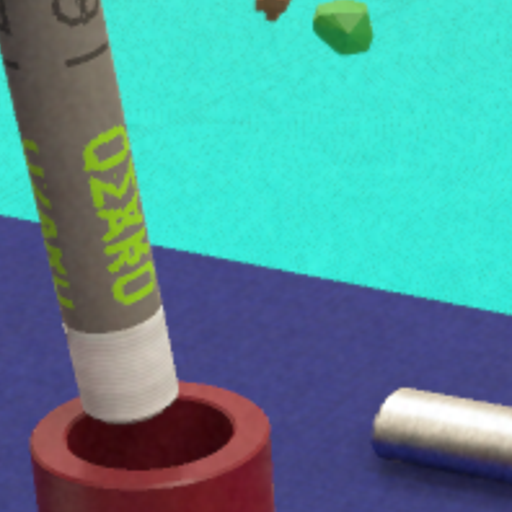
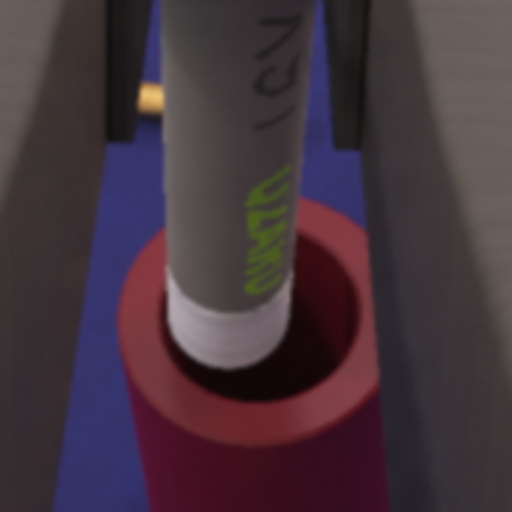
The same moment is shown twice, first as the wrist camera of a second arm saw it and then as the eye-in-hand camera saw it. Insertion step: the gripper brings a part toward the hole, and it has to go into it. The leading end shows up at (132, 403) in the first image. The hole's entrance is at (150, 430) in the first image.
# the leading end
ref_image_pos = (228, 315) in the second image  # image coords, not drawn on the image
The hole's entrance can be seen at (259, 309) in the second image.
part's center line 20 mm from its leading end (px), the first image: (98, 247)
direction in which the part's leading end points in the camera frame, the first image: [0.10, 0.81, 0.57]
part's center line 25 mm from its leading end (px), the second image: (232, 184)
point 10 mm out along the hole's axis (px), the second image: (254, 252)
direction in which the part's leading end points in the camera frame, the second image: [-0.02, 0.66, 0.75]
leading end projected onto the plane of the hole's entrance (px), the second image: (229, 327)
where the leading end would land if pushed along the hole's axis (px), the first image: (133, 420)
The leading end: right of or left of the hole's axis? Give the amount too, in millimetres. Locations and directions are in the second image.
3 mm left
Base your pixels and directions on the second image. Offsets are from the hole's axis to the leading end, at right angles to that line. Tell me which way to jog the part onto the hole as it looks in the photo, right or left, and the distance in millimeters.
Right, 3 millimeters
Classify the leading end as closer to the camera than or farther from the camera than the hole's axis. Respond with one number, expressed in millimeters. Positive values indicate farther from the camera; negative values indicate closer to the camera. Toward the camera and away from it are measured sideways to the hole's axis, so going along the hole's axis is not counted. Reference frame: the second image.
-2
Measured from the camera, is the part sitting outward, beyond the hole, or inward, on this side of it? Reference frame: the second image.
Inward
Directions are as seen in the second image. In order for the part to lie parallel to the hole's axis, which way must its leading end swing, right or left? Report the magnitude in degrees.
3 degrees right
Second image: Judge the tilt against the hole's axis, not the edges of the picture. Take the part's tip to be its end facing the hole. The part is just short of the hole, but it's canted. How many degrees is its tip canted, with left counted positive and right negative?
+3°
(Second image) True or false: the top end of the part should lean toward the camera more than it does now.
False
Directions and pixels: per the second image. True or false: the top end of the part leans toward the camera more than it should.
True
